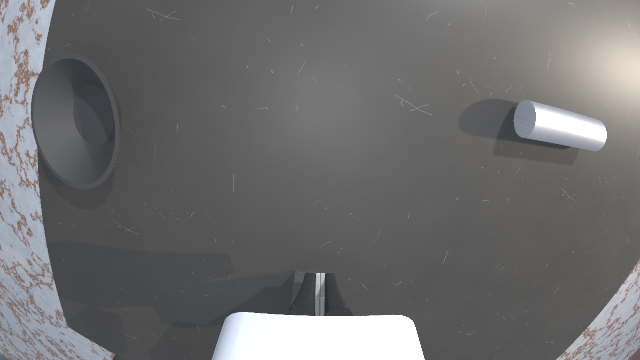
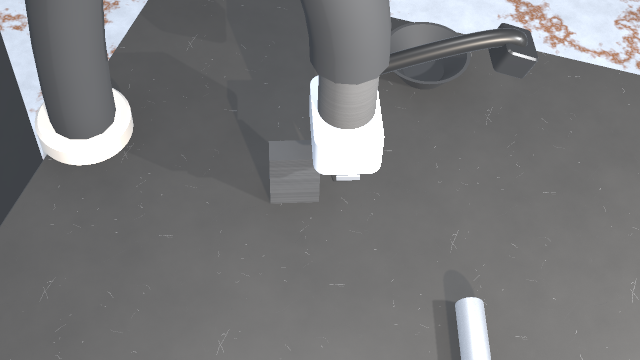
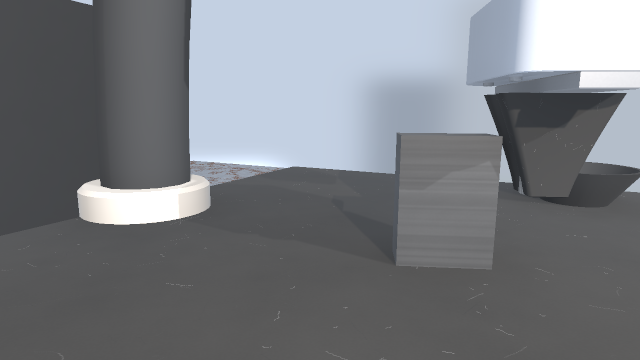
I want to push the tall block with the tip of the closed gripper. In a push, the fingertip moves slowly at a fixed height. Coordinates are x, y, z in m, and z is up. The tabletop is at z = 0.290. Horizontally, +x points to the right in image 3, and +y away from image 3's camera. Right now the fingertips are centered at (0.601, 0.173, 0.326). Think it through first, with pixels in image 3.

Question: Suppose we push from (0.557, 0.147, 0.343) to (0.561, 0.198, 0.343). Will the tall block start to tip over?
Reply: Center of mass: (442, 198)
Path: (465, 162) to (439, 150)
The push is 0.053 m up, and the edge of the base is 0.011 m past the center of mass.
Tipping takes table friction over about 0.2, and most tables have more.
Answer: Yes
